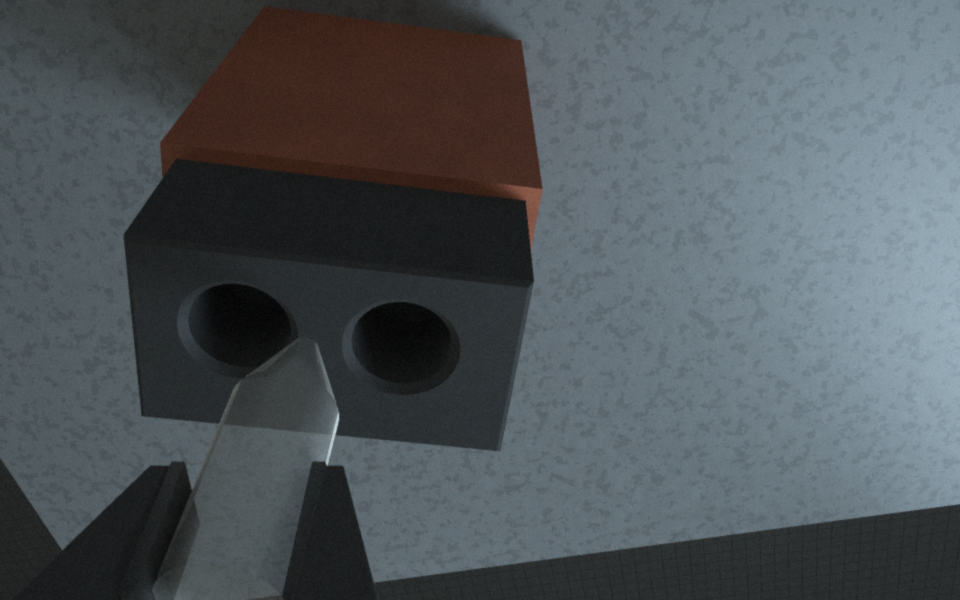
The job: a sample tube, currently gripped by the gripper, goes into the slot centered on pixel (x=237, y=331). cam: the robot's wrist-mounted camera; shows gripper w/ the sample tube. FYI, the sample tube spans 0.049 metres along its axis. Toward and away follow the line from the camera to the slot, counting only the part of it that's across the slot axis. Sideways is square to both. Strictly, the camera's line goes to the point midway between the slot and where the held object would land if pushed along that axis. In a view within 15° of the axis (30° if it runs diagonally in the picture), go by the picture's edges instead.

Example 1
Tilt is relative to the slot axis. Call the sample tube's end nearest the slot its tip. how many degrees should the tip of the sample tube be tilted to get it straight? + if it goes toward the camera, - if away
-5°

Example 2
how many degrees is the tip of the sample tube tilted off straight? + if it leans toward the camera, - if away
+5°

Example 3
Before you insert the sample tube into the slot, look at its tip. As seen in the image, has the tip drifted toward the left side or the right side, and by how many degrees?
The right side, 2 degrees

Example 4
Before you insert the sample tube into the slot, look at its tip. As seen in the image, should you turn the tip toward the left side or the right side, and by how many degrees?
The left side, 2 degrees

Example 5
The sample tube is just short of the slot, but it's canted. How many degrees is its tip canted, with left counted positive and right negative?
-2°

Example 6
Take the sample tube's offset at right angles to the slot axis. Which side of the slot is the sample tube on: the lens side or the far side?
the lens side

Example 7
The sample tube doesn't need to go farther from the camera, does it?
Yes, it does.

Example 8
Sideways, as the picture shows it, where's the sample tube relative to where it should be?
Too far right

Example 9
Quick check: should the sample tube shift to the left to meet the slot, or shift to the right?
It should shift to the left.

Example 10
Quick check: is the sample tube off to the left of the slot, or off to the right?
It's off to the right.
